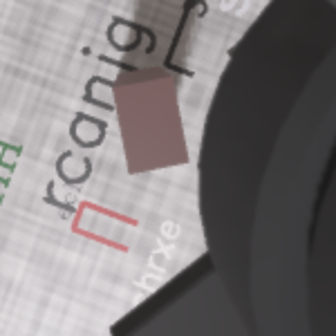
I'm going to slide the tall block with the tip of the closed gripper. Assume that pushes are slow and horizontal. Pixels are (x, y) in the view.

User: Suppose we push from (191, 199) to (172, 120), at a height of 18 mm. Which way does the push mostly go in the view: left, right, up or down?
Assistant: up

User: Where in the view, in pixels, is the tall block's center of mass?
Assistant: (146, 109)

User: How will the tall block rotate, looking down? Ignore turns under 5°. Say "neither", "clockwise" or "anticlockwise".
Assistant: anticlockwise
